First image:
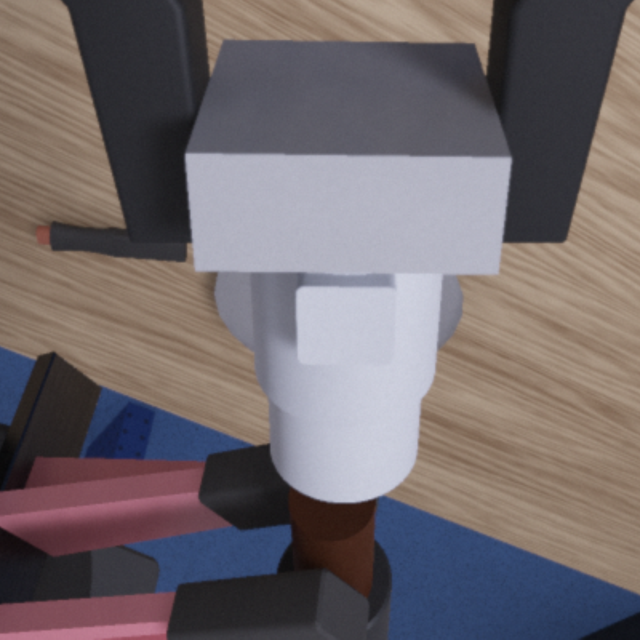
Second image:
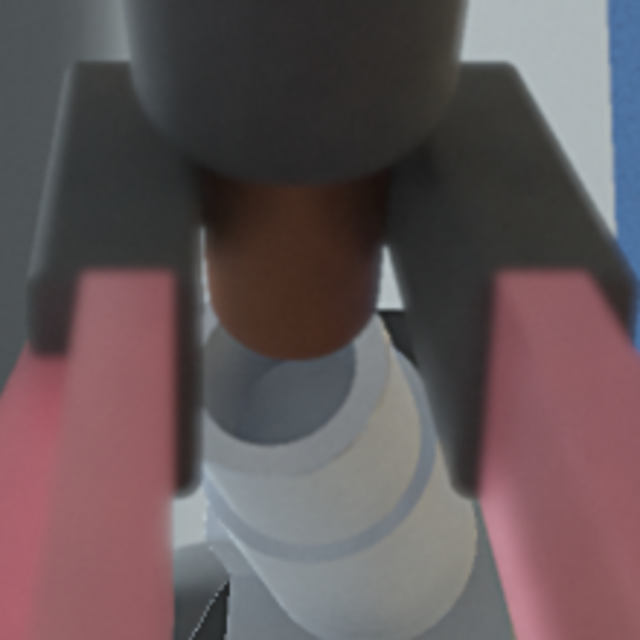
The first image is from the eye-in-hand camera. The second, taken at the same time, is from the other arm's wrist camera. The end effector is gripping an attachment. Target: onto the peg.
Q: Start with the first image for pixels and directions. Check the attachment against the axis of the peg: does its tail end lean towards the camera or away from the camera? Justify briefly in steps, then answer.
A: Leading end at [343, 444]
50 mm back along its center line: [348, 109]
If it were straight, that would be at [343, 175]
The difference has a component of 75.4 px away from the camera
At about 6.43 px/mm, that's 75.4 / 6.43 = 11.7 mm
Its tail end leans asin(11.7 / 50) = 14° that way, so its leading end points towards the camera
Answer: away
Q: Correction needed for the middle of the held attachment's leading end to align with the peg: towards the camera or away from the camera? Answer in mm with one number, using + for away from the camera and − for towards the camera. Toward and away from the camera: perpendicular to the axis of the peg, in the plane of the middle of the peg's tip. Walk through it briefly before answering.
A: The first image: leading end at [343, 444], peg at [332, 498]
The second image: leading end at [275, 366], peg at [293, 280]
Let g be the gap along the axis, d the offset away from the first image's camera, and s the offset to the right in the first image
s ≈ 1.7 mm
In the first image it looks 6.7 mm out along the axis: 0.46 g + 0.89 d - 0.01 s = 6.7
In the second image it looks -1.5 mm across the axis (right is positive): 1.0 d + 0.07 s = -1.5
Solving: g = 17.7 mm, d = -1.6 mm
Answer: 1.6
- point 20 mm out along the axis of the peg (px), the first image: [330, 426]
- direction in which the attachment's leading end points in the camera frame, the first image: [-0.02, 0.87, 0.48]
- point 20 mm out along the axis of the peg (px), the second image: [293, 397]
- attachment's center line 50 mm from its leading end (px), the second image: [386, 571]
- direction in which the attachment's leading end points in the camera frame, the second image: [-0.29, -0.64, -0.71]
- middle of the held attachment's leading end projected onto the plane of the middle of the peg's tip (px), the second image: [273, 258]
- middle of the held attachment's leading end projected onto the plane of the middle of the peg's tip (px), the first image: [343, 508]
